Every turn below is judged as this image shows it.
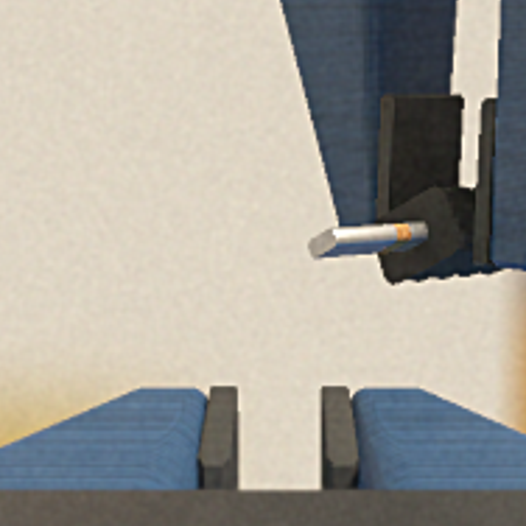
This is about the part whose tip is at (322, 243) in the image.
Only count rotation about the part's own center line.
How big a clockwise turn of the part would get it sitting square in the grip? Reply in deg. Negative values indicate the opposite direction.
27.3
